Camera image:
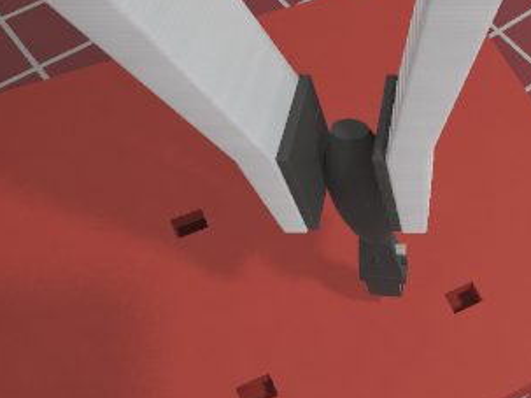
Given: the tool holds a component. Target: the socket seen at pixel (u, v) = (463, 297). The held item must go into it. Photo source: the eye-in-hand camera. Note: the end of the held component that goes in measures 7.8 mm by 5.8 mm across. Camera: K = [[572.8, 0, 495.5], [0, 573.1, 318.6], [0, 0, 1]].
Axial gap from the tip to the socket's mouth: 9 mm
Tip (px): [388, 290]
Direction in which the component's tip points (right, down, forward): [-0.08, 0.37, 0.93]
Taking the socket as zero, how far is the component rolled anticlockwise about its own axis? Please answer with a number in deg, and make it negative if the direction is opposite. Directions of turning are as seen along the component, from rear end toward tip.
-31.3
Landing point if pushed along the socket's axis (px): [391, 304]
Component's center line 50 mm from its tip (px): [359, 170]
